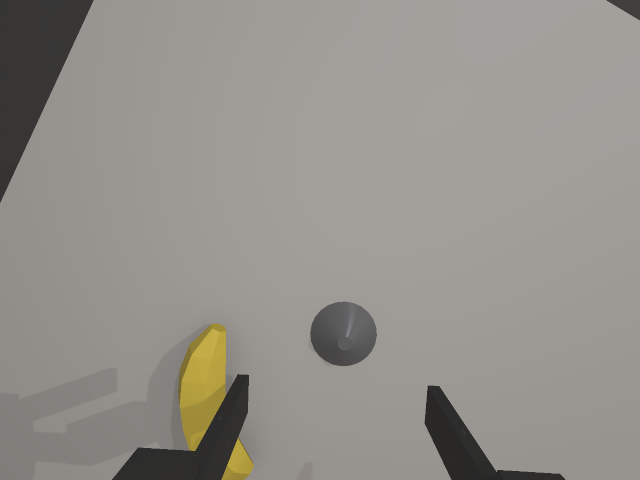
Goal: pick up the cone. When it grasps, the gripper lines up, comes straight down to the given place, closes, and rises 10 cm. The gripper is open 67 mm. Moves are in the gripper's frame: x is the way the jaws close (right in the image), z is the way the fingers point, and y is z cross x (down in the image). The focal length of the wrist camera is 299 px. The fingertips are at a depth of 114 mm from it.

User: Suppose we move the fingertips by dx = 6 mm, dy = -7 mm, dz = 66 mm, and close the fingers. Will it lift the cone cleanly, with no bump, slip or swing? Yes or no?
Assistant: No
